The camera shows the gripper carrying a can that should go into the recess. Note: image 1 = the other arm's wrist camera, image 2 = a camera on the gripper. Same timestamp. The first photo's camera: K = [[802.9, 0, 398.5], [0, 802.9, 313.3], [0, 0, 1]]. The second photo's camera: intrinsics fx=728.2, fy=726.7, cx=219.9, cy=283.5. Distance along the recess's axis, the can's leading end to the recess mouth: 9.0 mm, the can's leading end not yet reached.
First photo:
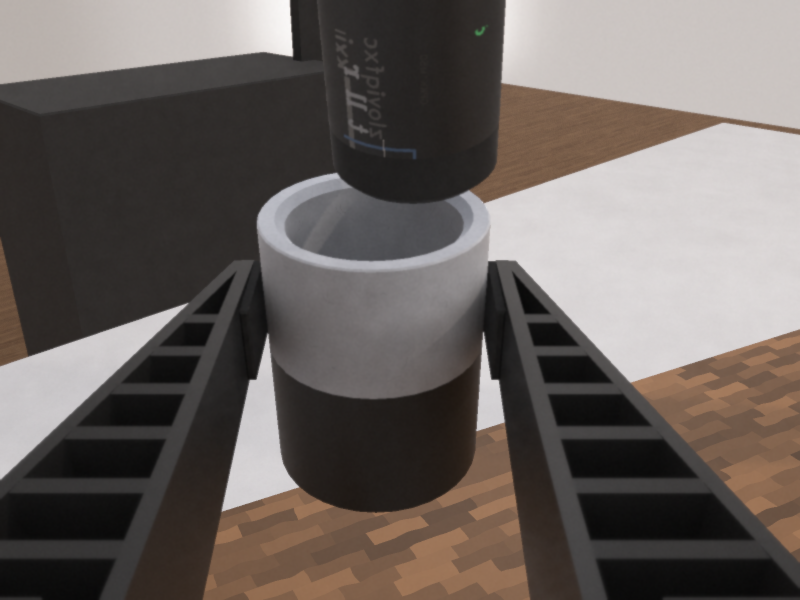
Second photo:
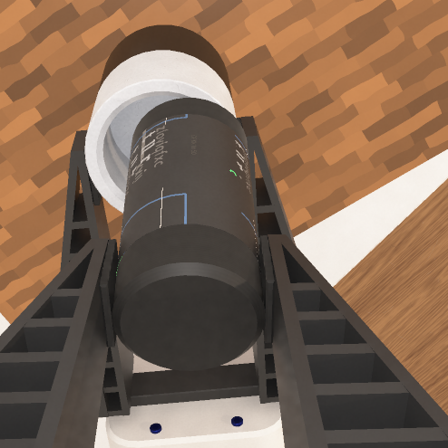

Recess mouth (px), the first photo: (374, 213)
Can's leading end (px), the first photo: (415, 163)
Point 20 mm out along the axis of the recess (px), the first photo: (372, 124)
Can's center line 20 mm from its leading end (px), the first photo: (413, 77)
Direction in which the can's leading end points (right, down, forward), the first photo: [0.03, 0.75, 0.66]
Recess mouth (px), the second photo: (163, 156)
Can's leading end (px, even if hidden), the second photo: (189, 146)
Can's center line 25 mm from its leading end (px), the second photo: (189, 193)
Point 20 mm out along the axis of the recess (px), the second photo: (162, 183)
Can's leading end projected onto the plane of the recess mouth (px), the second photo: (189, 135)
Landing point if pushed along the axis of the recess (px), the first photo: (414, 201)
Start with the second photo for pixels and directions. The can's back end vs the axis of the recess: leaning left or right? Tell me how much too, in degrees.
1 degree left
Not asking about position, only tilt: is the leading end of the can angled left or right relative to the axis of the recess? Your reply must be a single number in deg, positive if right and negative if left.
+1
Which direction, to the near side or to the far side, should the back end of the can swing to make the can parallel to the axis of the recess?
Near side
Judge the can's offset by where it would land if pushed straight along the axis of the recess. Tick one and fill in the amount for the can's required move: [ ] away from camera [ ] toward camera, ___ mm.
Away from camera, 7.3 mm
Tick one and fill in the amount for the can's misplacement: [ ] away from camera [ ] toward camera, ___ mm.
Toward camera, 7.3 mm
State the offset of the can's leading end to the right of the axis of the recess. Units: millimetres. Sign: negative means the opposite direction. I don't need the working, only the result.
+8.2
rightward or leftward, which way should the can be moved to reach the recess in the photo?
leftward
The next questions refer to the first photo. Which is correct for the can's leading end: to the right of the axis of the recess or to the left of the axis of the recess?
Right
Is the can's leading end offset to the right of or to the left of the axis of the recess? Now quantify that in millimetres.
9.0 mm right
